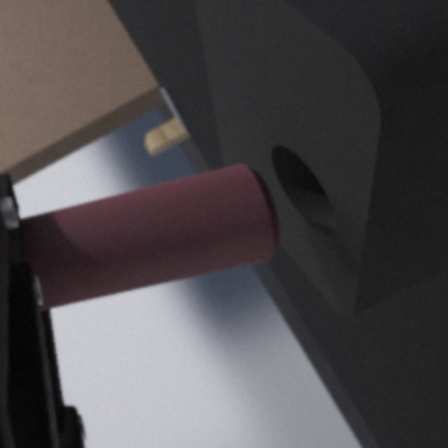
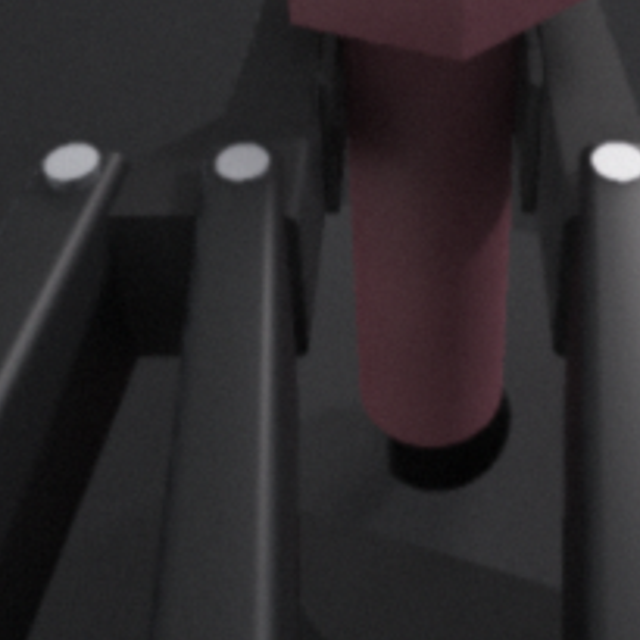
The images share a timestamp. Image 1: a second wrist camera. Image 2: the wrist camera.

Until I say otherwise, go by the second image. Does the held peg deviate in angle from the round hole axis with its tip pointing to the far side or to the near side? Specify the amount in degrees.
near side, 4°

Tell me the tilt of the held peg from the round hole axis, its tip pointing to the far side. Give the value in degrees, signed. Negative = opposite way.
-4

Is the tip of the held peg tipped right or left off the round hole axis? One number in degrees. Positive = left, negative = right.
14
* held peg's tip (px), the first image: (263, 209)
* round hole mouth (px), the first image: (302, 190)
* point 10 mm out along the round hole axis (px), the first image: (256, 213)
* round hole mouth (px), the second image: (442, 421)
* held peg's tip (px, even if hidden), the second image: (430, 392)
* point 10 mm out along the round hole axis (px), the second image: (428, 386)
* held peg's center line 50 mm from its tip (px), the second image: (430, 119)
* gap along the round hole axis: 8.3 mm
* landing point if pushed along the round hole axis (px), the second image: (442, 421)
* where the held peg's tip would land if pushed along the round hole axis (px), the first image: (302, 189)
